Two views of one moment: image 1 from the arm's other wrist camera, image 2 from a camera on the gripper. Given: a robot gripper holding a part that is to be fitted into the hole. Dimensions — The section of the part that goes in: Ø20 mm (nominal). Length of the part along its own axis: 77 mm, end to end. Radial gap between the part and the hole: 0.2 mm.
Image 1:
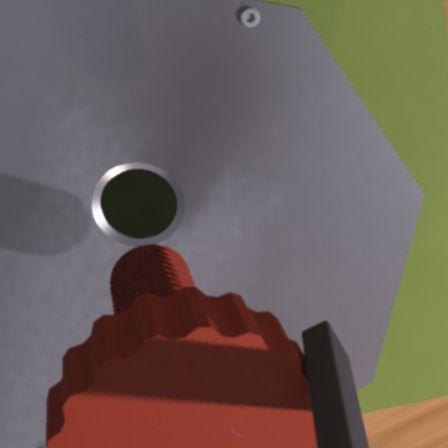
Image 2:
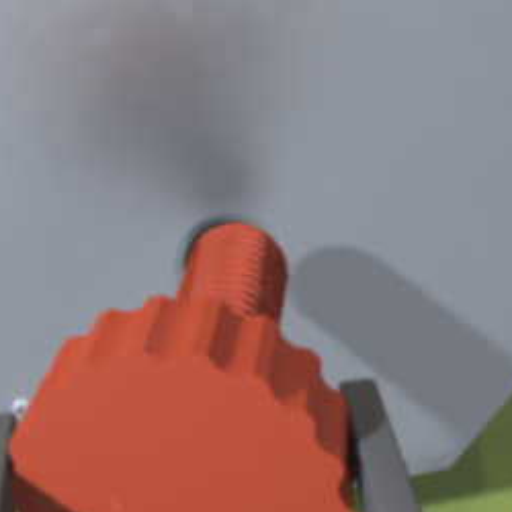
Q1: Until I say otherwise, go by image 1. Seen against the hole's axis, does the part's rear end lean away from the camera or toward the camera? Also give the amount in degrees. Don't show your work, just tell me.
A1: toward, 7°

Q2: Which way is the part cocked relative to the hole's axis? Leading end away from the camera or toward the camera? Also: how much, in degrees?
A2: away, 7°

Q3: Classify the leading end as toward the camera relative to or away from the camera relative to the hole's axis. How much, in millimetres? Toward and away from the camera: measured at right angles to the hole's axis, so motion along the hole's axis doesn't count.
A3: away, 8 mm

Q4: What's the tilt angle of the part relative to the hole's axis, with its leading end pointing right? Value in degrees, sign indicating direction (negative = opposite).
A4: -9

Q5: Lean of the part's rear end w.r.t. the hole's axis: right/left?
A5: right
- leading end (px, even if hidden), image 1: (149, 280)
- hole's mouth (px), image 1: (138, 205)
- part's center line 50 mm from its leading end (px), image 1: (175, 379)
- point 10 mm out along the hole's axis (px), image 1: (135, 221)
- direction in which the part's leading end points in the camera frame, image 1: [-0.25, -0.31, 0.92]
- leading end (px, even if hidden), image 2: (238, 267)
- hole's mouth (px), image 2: (230, 265)
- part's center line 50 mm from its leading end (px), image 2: (202, 401)
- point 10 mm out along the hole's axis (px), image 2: (233, 285)
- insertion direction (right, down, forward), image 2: [0.00, -0.36, 0.93]
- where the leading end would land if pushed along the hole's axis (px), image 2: (230, 221)
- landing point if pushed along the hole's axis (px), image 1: (156, 237)
